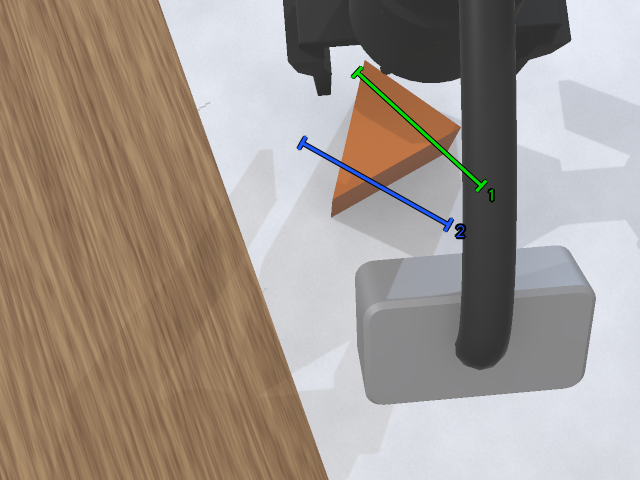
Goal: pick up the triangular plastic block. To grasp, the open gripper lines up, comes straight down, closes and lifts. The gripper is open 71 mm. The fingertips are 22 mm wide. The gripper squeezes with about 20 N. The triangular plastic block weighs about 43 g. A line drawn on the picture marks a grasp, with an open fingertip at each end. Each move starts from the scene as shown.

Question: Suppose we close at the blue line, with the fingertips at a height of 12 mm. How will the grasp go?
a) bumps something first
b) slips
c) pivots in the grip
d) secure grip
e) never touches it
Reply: d

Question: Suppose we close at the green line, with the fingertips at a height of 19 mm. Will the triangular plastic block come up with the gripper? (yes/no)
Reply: yes
